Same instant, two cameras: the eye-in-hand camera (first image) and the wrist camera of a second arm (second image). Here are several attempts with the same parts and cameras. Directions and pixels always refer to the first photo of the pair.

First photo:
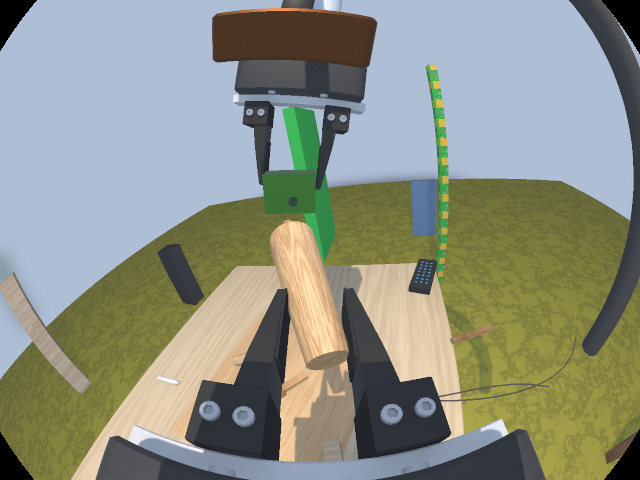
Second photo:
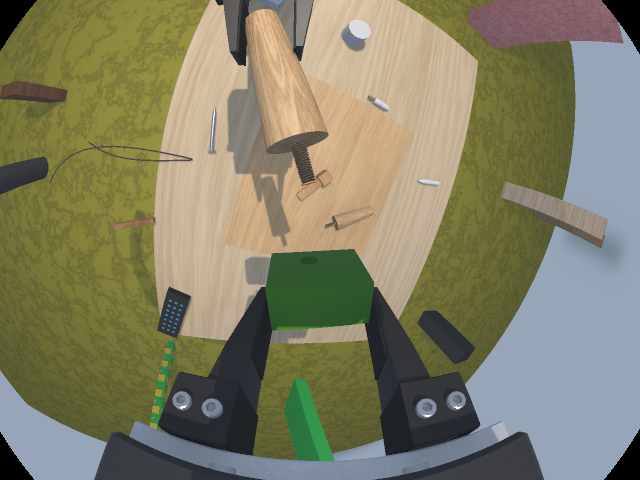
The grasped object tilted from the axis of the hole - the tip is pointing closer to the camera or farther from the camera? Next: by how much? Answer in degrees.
Closer, 7°

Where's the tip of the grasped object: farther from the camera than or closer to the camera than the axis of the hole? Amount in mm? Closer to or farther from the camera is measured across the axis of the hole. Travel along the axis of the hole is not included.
Farther, 4 mm

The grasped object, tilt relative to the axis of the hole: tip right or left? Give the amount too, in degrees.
Left, 17°

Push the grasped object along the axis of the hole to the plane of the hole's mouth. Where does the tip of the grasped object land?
[291, 207]

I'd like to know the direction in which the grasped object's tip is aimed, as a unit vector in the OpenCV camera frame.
[-0.26, -0.61, 0.75]

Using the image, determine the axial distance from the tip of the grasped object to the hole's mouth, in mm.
29 mm

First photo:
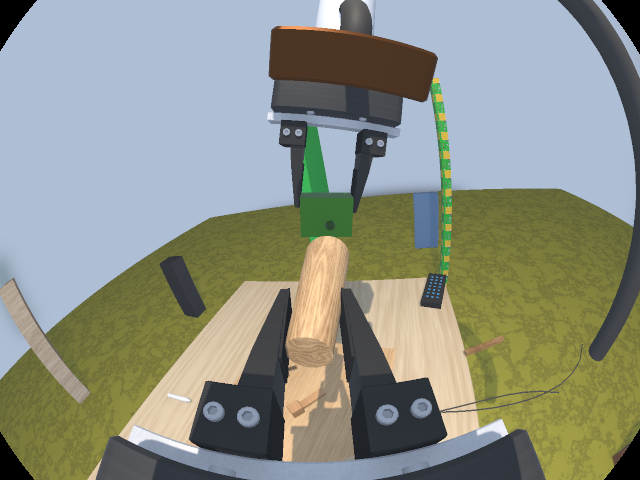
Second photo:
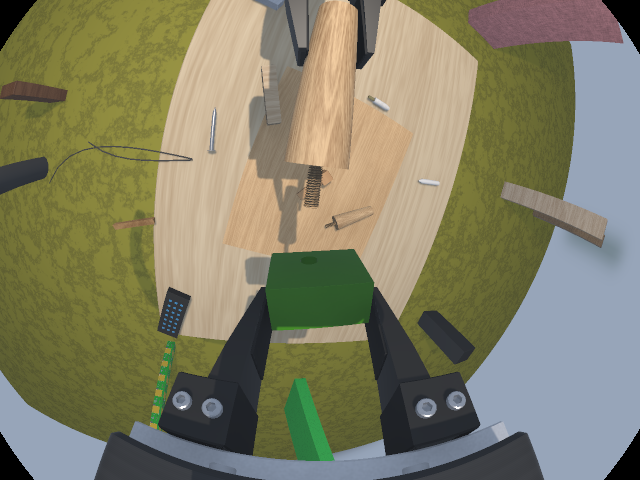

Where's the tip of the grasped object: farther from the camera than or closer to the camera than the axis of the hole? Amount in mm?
Farther, 4 mm

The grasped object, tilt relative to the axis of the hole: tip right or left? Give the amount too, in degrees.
Right, 8°

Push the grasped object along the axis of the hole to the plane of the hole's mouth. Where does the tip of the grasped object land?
[327, 231]

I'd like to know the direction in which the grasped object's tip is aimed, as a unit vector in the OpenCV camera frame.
[0.12, -0.41, 0.91]

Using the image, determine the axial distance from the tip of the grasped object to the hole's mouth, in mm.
20 mm

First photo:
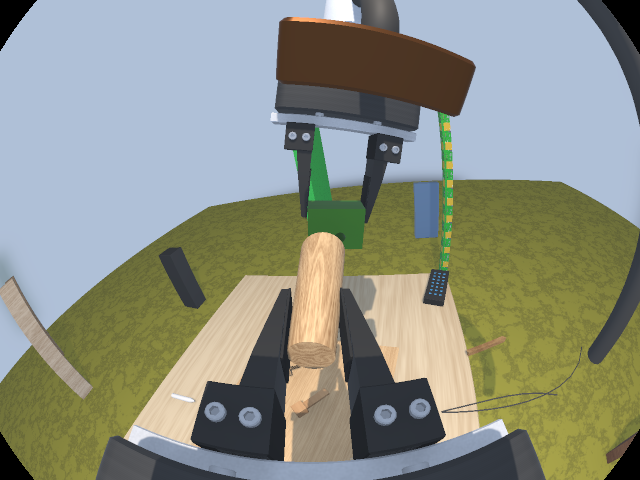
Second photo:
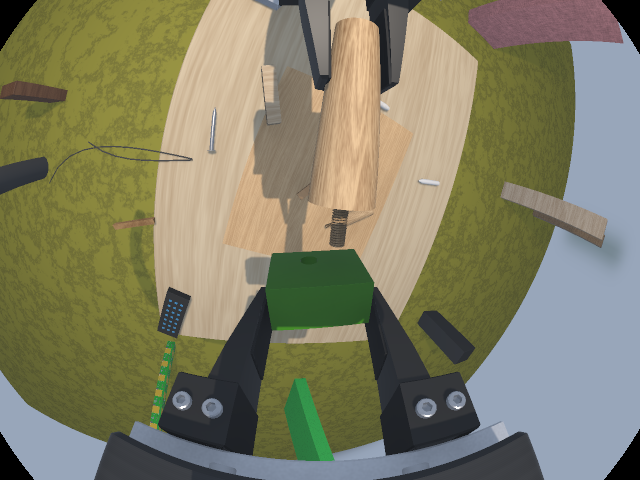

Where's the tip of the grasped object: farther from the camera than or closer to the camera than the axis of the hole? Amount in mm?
Closer, 5 mm

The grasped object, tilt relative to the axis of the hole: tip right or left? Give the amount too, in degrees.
Right, 5°

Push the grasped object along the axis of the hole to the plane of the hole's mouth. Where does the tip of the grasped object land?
[323, 233]

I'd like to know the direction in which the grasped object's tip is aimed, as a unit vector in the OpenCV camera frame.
[0.07, -0.46, 0.89]

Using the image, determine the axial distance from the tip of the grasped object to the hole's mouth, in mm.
7 mm

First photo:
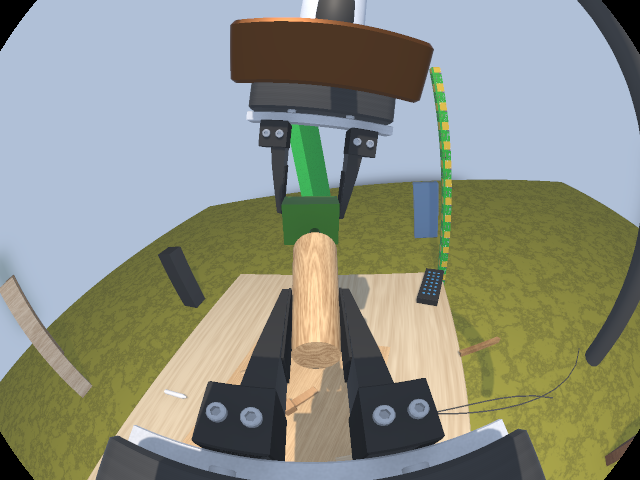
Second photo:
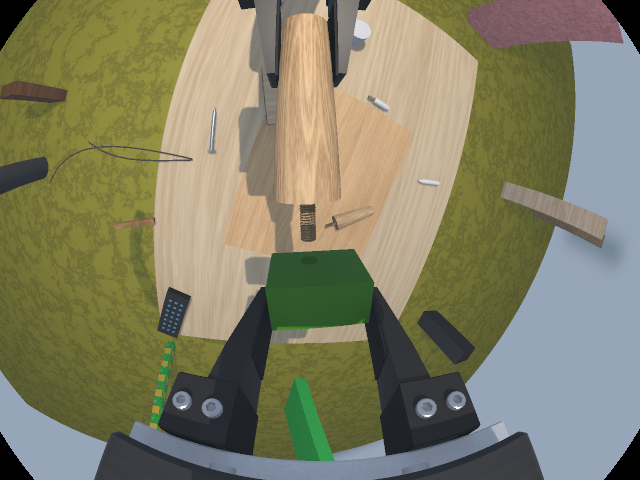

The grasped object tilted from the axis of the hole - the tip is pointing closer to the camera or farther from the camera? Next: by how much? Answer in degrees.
0°

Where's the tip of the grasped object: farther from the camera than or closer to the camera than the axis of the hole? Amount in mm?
0 mm

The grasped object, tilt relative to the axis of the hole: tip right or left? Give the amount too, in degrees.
0°

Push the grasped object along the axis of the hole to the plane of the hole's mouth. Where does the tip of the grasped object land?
[314, 233]

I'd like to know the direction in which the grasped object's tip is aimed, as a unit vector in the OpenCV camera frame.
[-0.02, -0.46, 0.89]

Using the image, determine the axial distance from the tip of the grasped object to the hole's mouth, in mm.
9 mm

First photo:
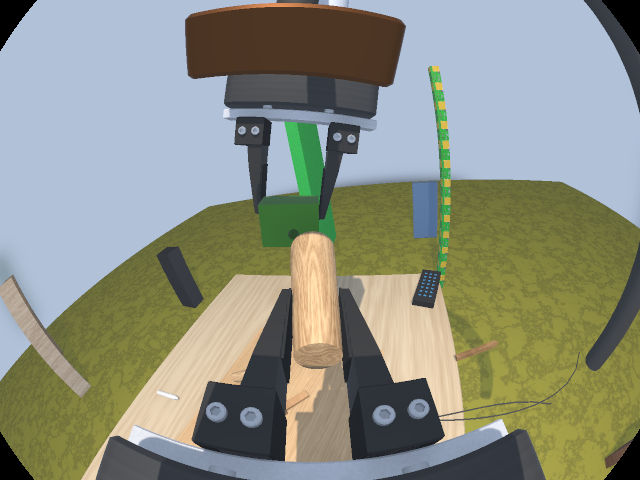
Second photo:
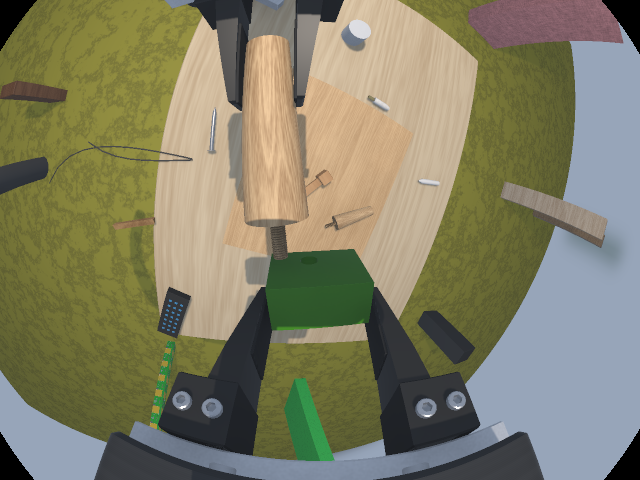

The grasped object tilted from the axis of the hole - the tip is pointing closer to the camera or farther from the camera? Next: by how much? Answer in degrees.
Closer, 1°

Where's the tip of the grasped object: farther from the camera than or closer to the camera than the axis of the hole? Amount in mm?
0 mm

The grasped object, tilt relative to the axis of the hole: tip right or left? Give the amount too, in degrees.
Left, 2°

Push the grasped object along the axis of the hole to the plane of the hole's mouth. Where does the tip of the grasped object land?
[311, 236]

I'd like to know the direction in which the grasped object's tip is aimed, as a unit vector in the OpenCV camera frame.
[-0.05, -0.47, 0.88]

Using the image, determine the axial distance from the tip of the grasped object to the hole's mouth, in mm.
1 mm
